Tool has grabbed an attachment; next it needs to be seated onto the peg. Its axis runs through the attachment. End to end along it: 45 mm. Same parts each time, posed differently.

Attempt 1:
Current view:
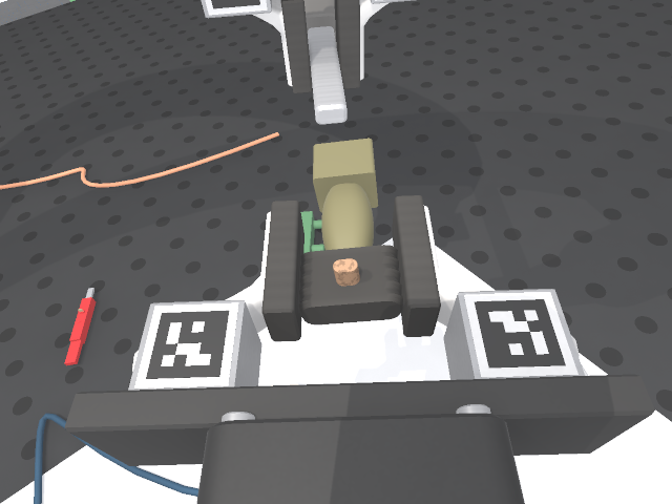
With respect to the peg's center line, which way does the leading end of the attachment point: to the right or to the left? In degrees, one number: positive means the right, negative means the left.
4.2

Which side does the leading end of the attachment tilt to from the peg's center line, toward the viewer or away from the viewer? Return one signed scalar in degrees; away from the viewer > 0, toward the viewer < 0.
-0.4
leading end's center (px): [345, 158]
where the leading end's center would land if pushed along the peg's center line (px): [340, 128]

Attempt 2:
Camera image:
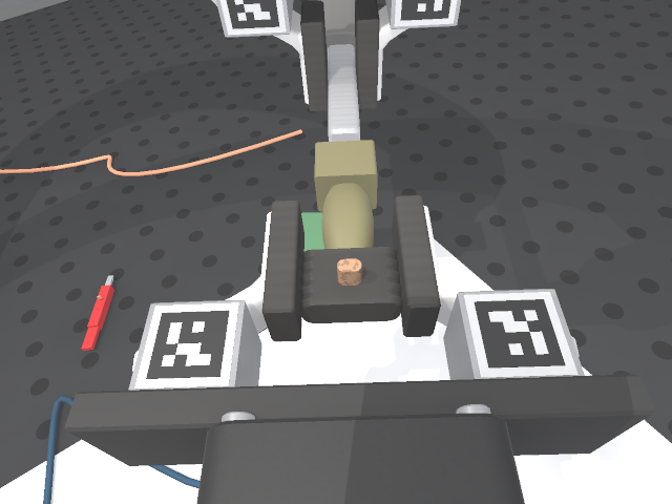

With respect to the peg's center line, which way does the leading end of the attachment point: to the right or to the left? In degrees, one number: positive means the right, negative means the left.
0.0

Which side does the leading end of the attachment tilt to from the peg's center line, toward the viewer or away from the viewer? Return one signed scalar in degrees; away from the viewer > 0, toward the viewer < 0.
0.0
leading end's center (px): [345, 158]
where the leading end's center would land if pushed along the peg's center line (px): [344, 139]

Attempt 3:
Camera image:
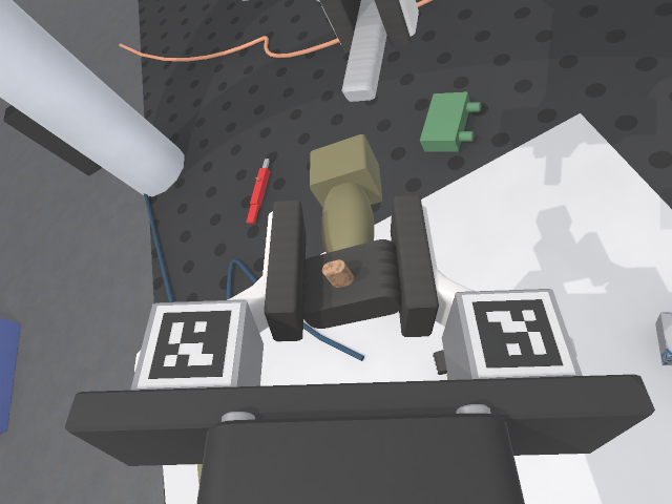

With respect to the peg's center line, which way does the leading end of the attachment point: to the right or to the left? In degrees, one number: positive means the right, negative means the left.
-9.3

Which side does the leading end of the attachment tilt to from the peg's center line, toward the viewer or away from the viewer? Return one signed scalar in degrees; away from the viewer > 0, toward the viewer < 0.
20.6
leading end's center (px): [345, 158]
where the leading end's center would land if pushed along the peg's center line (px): [357, 96]
